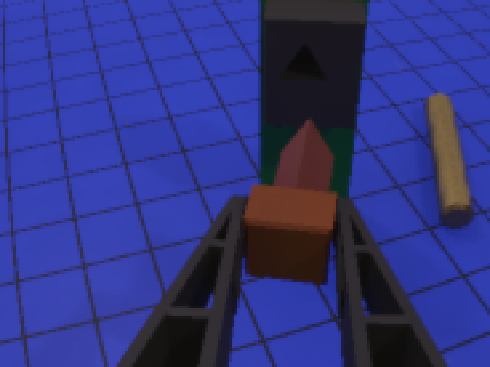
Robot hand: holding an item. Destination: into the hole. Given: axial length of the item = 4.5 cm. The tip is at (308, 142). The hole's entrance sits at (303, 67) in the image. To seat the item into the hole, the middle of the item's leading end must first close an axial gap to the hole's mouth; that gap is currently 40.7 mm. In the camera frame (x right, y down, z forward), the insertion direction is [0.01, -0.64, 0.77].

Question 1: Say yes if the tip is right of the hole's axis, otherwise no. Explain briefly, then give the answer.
Tip at (308, 142), hole at (303, 67)
Gap along the axis ≈ 40.7 mm
Pushed straight in, it lands at (309, 68)
Its miss has a component of 5.2 px right
Scale that way ≈ 2.9 px/mm
Offset = 5.2 / 2.9 = 1.8 mm
Answer: yes
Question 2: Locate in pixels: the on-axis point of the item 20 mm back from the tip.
(299, 188)
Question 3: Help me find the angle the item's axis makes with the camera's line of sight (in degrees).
39
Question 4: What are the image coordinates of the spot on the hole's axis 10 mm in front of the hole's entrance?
(303, 83)
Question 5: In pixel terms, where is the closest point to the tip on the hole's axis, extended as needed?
(302, 141)
